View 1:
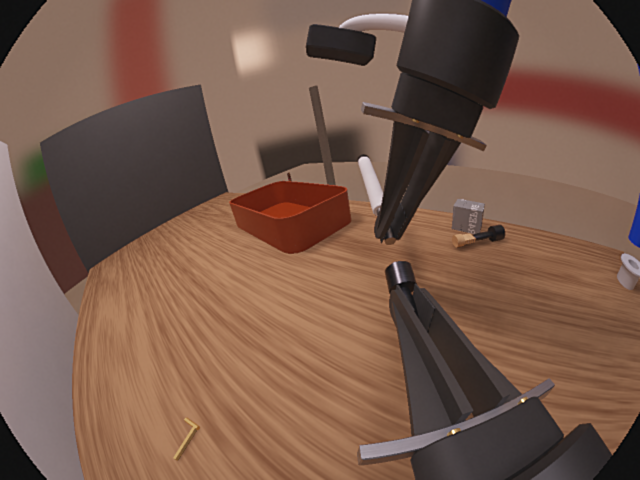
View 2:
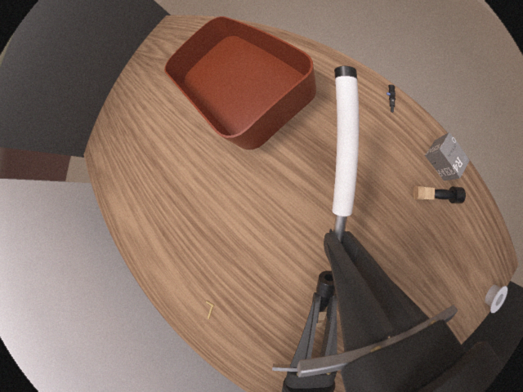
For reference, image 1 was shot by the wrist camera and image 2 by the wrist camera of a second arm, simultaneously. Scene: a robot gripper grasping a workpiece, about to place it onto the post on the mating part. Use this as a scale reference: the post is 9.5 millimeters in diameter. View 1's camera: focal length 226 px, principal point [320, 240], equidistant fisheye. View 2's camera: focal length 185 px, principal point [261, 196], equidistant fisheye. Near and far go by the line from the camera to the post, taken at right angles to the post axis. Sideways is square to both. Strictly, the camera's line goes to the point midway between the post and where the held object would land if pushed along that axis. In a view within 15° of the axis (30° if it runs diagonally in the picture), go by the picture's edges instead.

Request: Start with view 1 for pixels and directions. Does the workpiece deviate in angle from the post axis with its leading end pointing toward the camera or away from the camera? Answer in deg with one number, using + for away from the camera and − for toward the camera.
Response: 0
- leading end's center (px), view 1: [398, 269]
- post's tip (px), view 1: [390, 241]
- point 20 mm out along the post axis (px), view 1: [395, 260]
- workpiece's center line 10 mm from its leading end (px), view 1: [401, 280]
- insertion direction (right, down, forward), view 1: [-0.01, -0.73, 0.68]
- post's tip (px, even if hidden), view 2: [334, 253]
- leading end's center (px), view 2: [329, 277]
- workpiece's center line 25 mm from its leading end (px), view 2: [325, 294]
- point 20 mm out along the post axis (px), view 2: [331, 271]
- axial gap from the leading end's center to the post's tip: 28 mm
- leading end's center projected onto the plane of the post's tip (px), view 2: [334, 253]
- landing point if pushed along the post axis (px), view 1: [390, 241]
